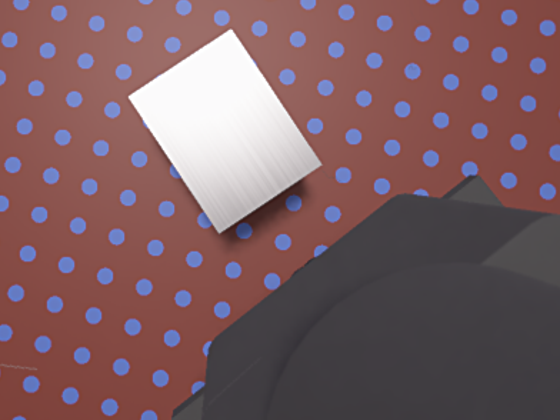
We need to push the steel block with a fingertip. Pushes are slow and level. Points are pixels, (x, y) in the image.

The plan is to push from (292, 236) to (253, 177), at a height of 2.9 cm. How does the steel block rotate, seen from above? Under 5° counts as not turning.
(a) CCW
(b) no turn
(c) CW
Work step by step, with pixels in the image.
In the image, it goes mostly up.
The center of mass is at (225, 135).
The push's line passes through the center of mass.
Pushing up, through the center of mass, slides it with almost no turn.
Answer: b
